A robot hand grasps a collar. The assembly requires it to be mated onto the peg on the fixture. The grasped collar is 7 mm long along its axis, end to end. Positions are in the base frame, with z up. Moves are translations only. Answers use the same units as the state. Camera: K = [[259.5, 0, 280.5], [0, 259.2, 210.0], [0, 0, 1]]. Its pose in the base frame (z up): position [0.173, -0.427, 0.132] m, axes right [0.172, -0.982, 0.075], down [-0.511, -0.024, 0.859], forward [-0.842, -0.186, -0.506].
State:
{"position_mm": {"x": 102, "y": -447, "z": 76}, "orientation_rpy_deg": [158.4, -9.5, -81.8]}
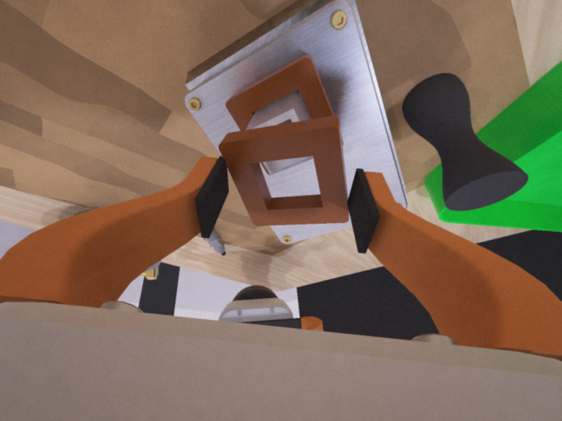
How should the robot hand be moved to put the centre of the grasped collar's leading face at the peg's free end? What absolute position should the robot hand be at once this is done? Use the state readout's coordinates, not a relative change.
{"x": 107, "y": -443, "z": 68}
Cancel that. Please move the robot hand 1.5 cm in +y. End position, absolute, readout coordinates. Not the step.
{"x": 102, "y": -432, "z": 76}
